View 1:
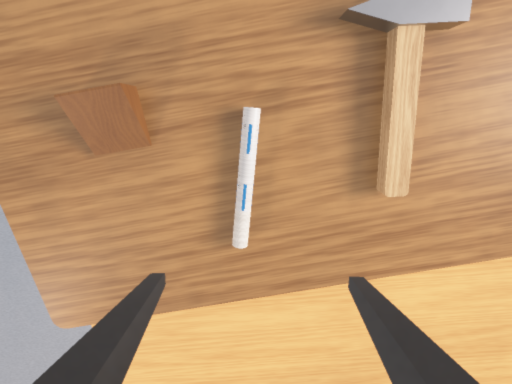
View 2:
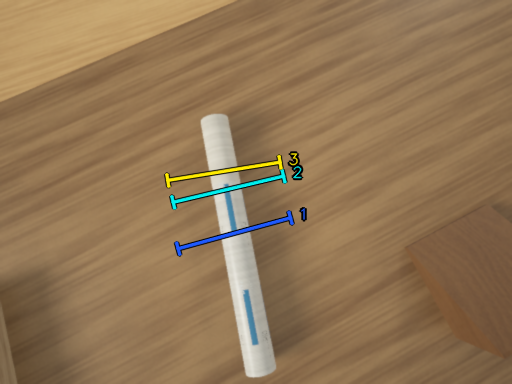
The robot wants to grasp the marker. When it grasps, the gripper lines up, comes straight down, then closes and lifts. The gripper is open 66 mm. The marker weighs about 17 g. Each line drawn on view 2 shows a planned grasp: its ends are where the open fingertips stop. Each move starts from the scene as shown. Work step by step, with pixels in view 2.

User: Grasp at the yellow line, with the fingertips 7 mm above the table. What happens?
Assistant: Open fingertips: (167, 180) and (280, 162)
Way in: clear.
The fingers overlap it by 10 mm from their tips.
Width at the pads: 15 mm
Once gripped, the pads press on it head-on.
Weight: about 17 g
Center of mass: (236, 235), 38 mm horizontally from the middle of where it's gripped
The pads can hold that.
Answer: It's held firmly, and lifts cleanly.

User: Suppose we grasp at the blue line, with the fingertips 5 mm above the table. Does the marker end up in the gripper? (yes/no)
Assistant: Open fingertips: (178, 248) and (290, 217)
Way in: clear.
The fingers overlap it by 12 mm from their tips.
Width at the pads: 15 mm
Once gripped, the pads press on it head-on.
Weight: about 17 g
Center of mass: (236, 235), 2 mm horizontally from the middle of where it's gripped
The pads can hold that.
Answer: yes
